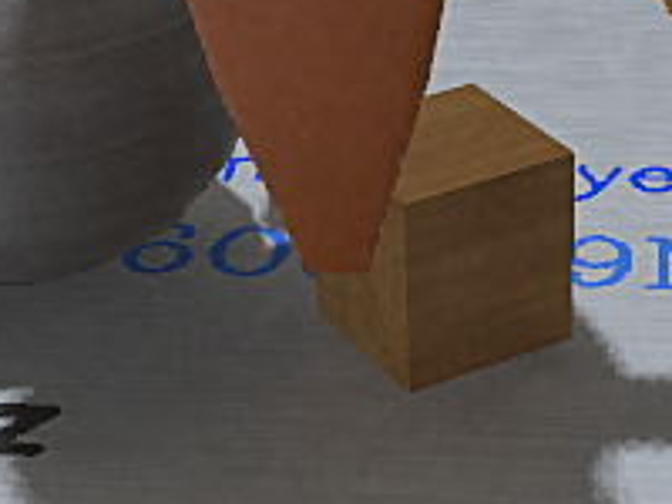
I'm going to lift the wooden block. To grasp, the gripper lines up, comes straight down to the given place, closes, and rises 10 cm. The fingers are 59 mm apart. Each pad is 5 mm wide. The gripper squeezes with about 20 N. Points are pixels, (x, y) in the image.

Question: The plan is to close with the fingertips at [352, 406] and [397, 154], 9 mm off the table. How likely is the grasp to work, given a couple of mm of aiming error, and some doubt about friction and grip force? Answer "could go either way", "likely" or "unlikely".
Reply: could go either way
